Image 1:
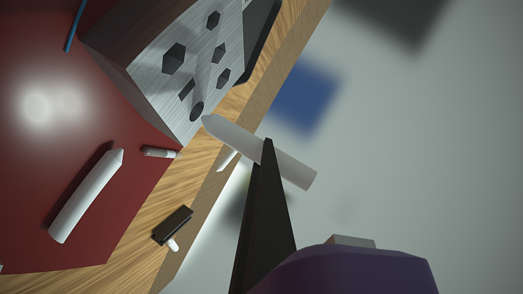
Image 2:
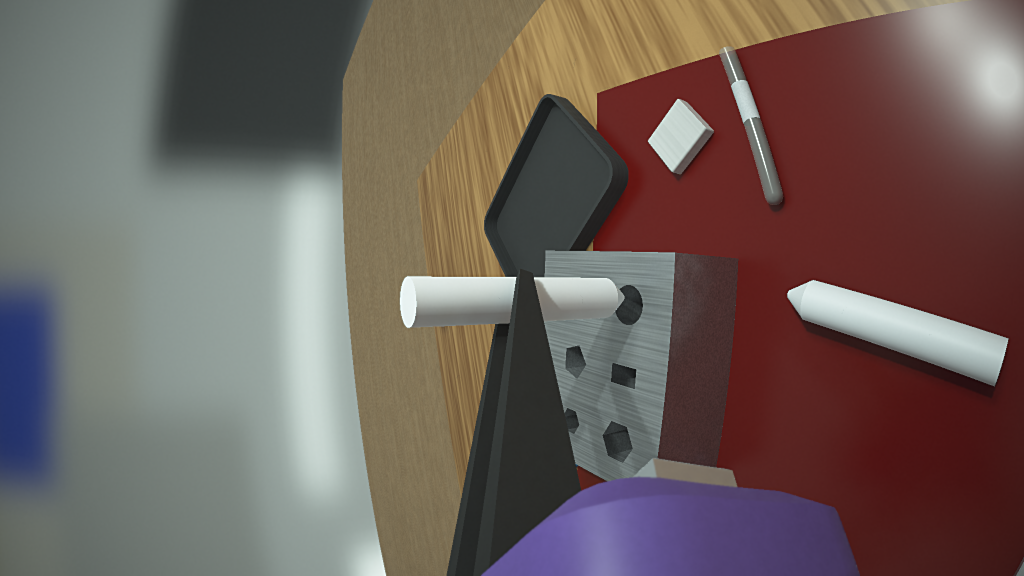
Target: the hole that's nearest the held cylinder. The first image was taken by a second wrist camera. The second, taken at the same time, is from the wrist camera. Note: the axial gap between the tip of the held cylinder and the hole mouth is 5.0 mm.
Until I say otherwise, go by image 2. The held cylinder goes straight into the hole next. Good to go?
No. Move the held cylinder 3.4 mm down in the image and 1.0 mm farther from the camera. Then guide it straight in.
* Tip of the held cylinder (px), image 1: (202, 117)
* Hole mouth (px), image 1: (196, 111)
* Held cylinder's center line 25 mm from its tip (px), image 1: (228, 132)
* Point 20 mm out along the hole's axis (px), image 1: (217, 124)
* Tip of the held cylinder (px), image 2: (621, 297)
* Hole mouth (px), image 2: (628, 305)
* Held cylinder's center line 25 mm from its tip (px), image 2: (577, 298)
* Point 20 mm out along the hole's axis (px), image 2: (594, 305)
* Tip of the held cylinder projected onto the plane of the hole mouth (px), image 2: (629, 297)
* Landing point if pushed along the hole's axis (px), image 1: (197, 114)
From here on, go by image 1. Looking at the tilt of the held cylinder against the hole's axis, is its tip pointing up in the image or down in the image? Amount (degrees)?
0.5° down
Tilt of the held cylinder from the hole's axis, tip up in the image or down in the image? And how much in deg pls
0.5° down
